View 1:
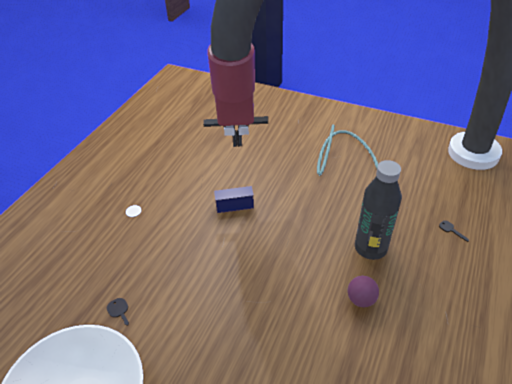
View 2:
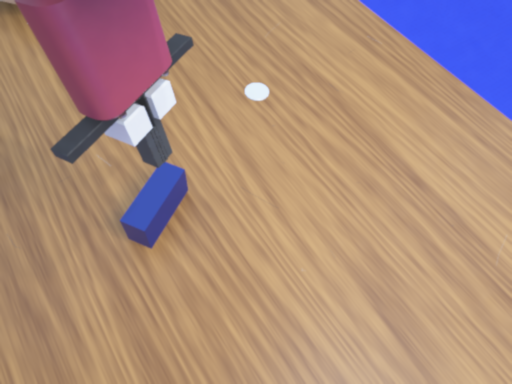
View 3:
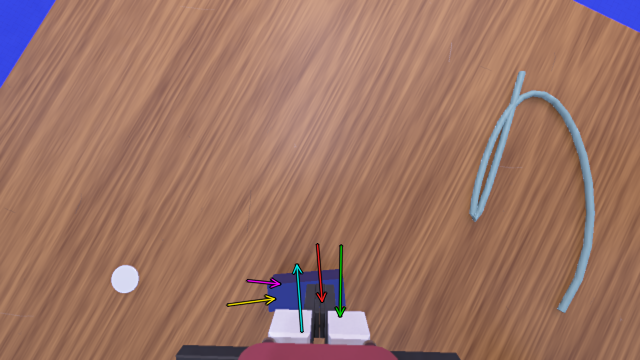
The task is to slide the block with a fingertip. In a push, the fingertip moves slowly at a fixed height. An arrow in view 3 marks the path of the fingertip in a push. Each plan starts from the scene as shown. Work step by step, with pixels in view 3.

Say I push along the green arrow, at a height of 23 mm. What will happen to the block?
Center of mass: (307, 288)
Path: (341, 245) to (340, 315)
Looking along the push, its line passes 29 mm left of the center of mass.
Pushing on the left turns it clockwise.
Answer: It slides, and turns clockwise by about 55° (seen from above).

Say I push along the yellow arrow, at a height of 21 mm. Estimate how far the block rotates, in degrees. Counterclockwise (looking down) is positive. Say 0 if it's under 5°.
Center of mass: (307, 288)
Path: (227, 305) to (274, 298)
Looking along the push, its line passes 3 mm right of the center of mass.
That leaves almost no lever to turn it.
Answer: 0

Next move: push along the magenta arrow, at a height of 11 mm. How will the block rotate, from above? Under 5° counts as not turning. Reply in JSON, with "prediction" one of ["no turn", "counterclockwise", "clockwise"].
Center of mass: (307, 288)
Path: (247, 280) to (279, 284)
The line of the push goes through the center of mass.
That leaves almost no lever to turn it.
Answer: {"prediction": "no turn"}
